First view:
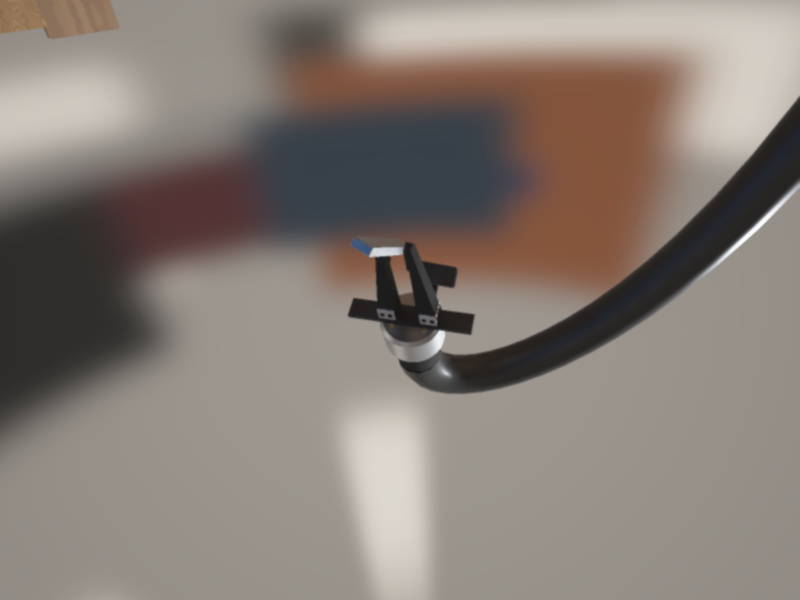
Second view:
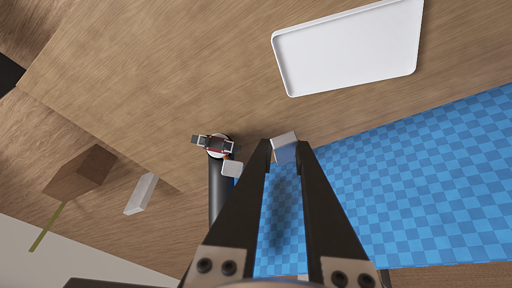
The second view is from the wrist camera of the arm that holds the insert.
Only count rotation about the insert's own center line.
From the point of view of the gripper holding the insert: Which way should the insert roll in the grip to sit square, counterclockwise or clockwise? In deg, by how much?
23° clockwise
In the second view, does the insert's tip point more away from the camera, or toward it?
Away
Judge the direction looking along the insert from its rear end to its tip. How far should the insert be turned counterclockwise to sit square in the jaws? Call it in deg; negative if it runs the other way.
-23
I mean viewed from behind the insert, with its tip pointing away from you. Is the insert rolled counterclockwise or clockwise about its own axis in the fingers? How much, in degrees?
23° counterclockwise
